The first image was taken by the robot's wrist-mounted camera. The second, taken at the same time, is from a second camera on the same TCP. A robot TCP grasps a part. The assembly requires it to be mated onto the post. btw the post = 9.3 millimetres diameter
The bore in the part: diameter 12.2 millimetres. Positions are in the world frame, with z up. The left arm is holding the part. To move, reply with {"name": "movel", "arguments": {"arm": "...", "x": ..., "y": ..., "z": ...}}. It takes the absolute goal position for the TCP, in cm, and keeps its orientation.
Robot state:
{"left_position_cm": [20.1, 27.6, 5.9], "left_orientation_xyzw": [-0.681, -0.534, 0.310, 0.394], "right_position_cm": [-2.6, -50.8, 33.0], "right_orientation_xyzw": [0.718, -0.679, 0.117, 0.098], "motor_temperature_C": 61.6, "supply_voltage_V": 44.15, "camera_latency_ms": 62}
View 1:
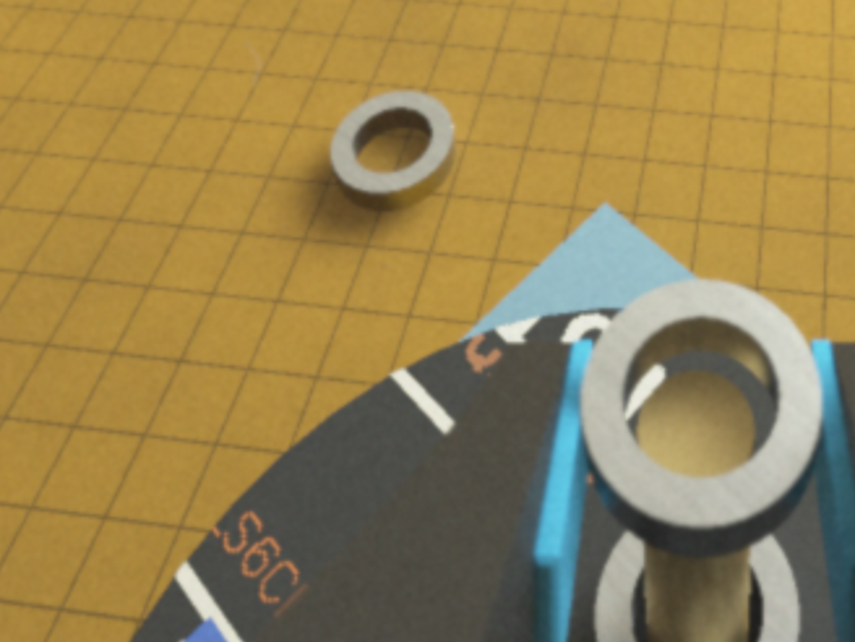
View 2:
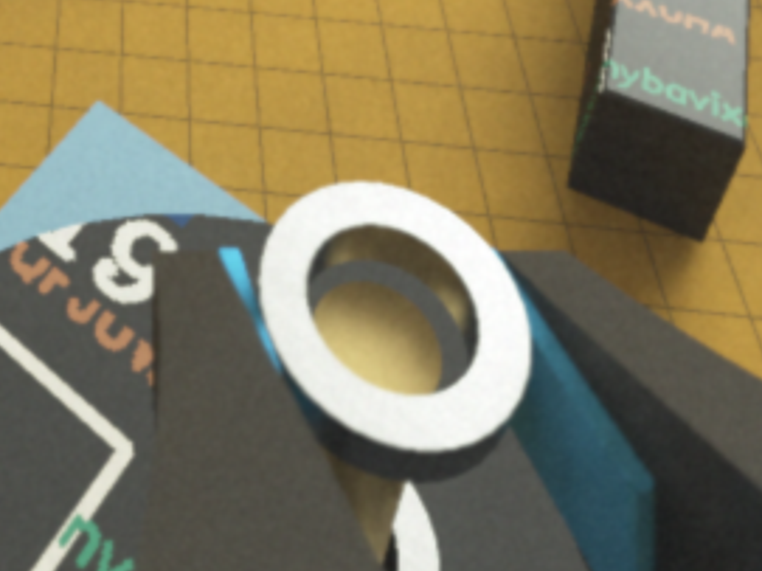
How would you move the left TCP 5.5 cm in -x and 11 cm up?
{"name": "movel", "arguments": {"arm": "left", "x": 14.6, "y": 27.6, "z": 16.9}}
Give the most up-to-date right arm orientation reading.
[0.718, -0.679, 0.117, 0.098]
